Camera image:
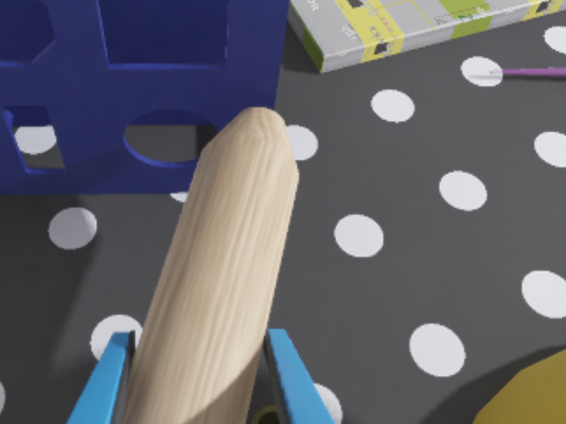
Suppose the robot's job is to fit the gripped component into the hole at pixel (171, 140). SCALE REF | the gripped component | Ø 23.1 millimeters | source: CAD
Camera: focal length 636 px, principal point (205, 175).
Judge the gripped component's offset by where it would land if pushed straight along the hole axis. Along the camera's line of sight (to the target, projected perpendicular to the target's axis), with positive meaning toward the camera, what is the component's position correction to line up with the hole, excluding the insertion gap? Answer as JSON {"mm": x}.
{"mm": -11.5}

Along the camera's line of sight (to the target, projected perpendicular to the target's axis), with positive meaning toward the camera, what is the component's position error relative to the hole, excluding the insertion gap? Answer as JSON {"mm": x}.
{"mm": 11.5}

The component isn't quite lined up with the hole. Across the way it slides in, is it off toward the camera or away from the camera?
toward

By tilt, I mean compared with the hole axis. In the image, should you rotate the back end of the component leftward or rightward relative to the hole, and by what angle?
Rightward, 15.7°

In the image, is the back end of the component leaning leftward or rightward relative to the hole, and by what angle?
Leftward, 15.7°

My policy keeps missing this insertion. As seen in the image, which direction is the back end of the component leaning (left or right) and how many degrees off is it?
Left, 15.7 degrees

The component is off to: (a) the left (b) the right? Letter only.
b
